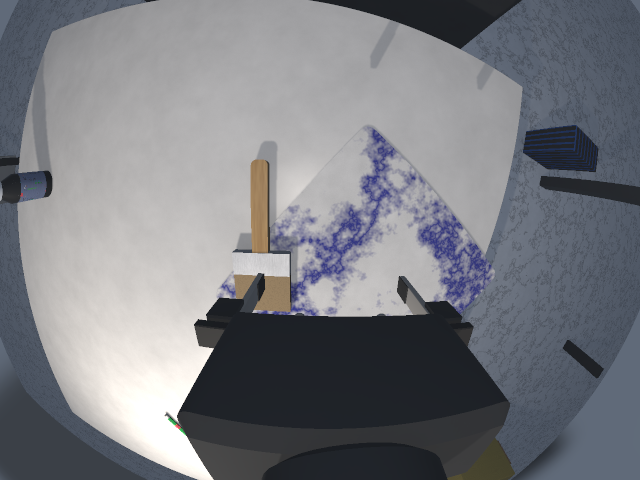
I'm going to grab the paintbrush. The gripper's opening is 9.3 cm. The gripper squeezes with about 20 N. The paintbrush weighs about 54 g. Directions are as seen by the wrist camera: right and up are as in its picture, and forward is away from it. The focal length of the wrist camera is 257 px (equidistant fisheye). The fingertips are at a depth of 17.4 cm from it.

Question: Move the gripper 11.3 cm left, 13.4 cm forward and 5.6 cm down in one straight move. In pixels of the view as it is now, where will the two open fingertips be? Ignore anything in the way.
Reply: [204, 304] and [272, 309]

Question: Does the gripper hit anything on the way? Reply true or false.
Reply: true

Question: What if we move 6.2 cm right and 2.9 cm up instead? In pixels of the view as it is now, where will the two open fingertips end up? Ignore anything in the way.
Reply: [355, 238] and [472, 242]

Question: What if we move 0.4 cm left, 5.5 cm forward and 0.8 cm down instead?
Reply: [273, 280] and [375, 283]

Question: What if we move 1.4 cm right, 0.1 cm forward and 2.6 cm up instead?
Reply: [284, 243] and [416, 246]

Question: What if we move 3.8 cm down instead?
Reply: [266, 332] and [395, 334]
